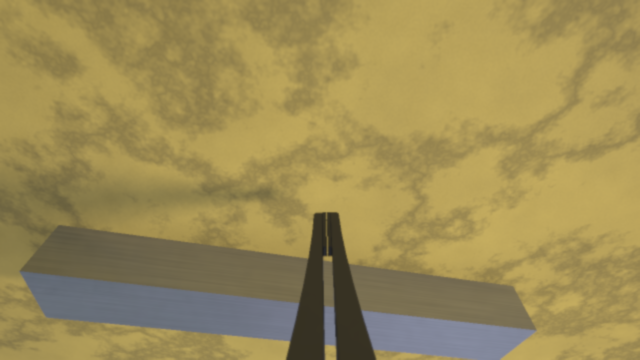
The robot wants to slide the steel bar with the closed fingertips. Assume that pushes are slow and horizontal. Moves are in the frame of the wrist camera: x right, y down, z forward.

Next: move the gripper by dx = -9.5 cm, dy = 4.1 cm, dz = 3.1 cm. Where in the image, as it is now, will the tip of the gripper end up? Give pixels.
(141, 288)

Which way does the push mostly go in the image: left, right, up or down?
left

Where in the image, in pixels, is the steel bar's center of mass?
(300, 300)

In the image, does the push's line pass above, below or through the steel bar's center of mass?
Above it

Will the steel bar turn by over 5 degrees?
Yes
